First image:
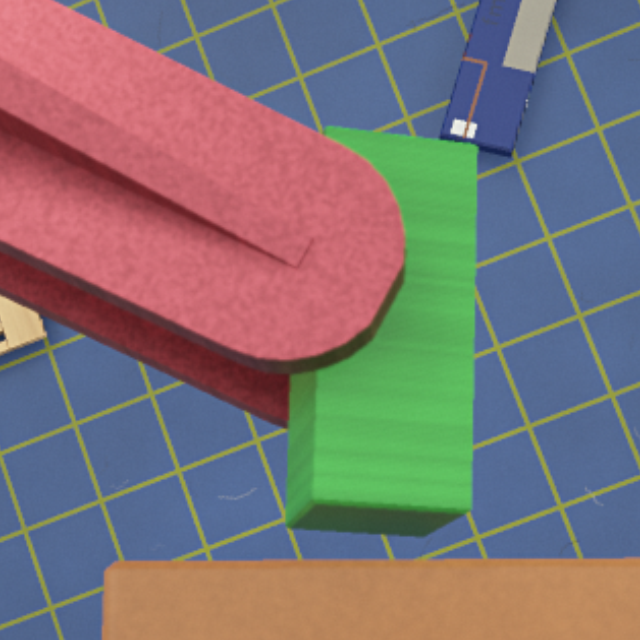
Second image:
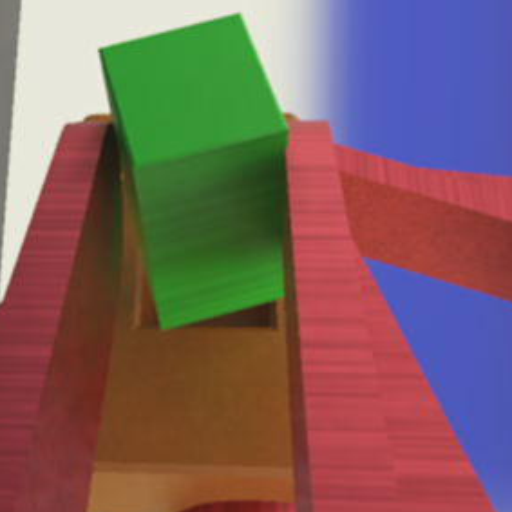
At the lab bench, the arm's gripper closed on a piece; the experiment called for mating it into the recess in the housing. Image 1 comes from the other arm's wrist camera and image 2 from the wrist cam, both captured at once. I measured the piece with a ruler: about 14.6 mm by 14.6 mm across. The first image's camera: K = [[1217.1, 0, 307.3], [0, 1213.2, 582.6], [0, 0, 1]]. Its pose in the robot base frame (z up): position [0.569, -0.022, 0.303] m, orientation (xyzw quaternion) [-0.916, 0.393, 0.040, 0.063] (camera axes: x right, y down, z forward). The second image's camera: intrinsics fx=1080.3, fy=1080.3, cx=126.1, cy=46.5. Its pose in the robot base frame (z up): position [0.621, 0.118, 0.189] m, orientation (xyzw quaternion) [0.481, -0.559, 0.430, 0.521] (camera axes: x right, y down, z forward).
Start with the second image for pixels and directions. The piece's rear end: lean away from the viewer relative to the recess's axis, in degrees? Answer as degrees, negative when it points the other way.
1.3
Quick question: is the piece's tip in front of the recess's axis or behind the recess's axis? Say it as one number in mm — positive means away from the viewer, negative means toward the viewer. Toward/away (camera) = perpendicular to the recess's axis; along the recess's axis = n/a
-2
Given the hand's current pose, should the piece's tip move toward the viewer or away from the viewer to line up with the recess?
Away
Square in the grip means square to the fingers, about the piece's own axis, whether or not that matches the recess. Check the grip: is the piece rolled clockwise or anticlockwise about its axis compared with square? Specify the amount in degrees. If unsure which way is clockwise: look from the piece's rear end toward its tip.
16.9° anticlockwise
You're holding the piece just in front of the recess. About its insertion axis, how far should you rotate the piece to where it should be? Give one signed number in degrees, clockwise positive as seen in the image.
+16.9°
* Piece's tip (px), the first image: [373, 521]
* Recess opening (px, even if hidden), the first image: [395, 577]
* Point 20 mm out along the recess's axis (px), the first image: [395, 373]
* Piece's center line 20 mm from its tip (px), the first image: [378, 319]
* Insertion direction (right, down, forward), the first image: [-0.01, 0.99, -0.13]
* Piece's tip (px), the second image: [205, 260]
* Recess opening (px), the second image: [205, 263]
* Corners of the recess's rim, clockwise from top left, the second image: [145, 207], [268, 207], [271, 325], [139, 323]
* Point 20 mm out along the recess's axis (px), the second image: [198, 183]
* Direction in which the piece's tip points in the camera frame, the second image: [0.10, 0.62, 0.78]
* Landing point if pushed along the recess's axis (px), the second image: [207, 279]
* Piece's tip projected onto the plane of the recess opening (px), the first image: [373, 577]
